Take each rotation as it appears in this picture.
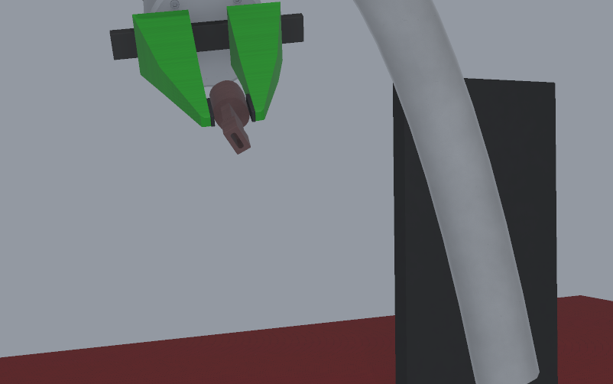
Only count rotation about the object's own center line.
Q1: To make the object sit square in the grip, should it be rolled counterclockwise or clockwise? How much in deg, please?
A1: 26 degrees clockwise

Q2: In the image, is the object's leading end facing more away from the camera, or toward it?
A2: Toward
